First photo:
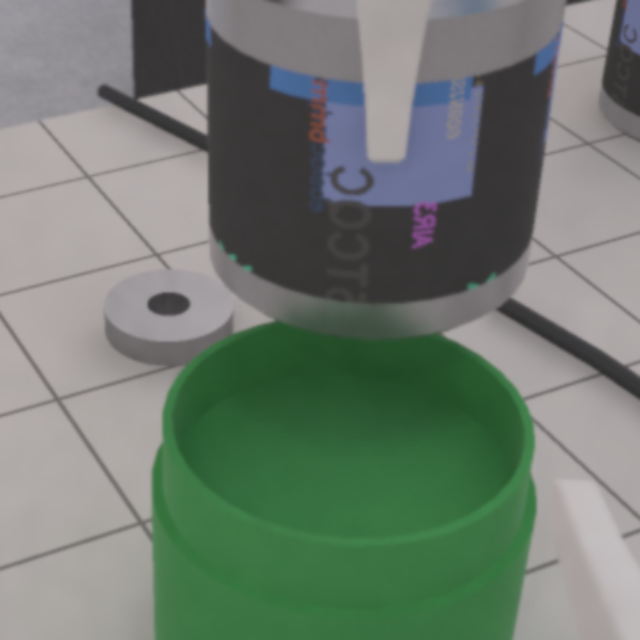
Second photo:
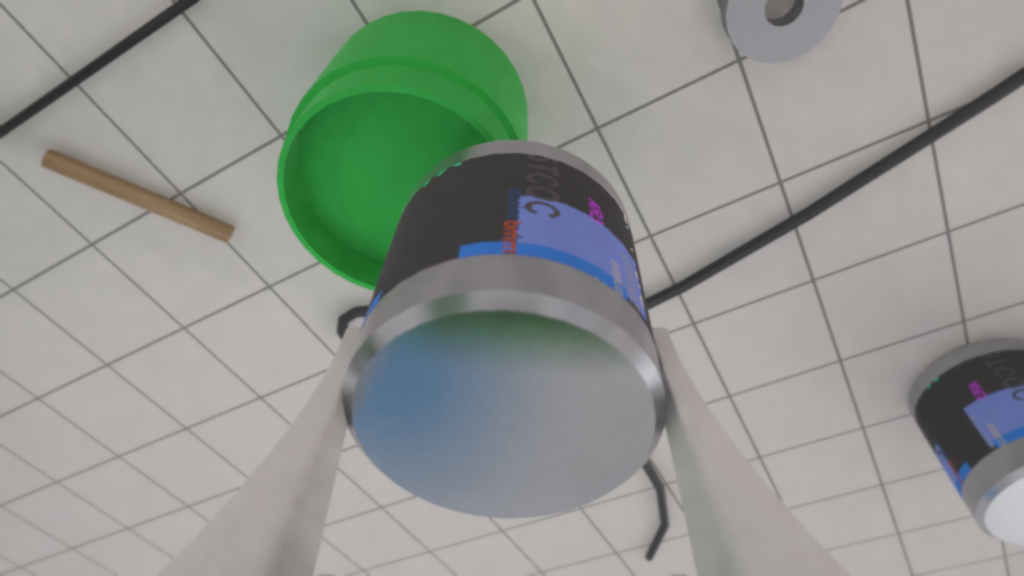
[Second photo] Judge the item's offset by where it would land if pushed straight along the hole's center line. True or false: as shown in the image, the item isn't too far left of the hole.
True

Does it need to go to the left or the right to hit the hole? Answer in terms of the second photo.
left
